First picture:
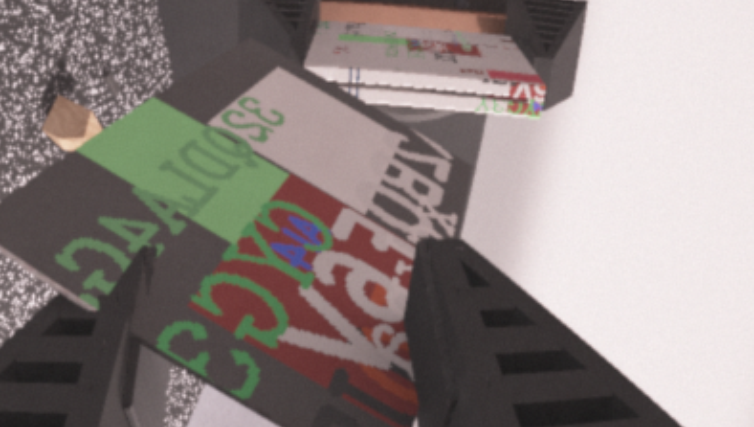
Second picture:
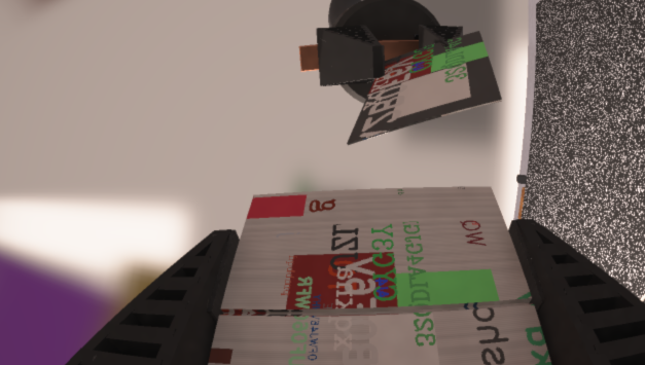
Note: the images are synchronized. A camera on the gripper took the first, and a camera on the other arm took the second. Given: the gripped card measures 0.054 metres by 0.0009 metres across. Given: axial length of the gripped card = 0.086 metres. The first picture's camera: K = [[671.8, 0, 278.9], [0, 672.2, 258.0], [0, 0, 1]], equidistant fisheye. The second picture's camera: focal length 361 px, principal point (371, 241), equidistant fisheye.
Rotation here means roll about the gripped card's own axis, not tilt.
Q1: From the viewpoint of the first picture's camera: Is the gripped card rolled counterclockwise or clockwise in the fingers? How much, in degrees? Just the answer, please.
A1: clockwise, 26 degrees
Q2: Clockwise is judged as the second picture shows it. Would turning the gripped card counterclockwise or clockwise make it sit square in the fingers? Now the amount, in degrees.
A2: clockwise, 26 degrees
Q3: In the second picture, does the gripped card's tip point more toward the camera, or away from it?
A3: toward
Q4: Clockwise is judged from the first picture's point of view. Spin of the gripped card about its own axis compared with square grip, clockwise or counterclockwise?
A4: clockwise
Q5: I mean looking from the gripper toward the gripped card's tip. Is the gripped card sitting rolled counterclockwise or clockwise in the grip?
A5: clockwise
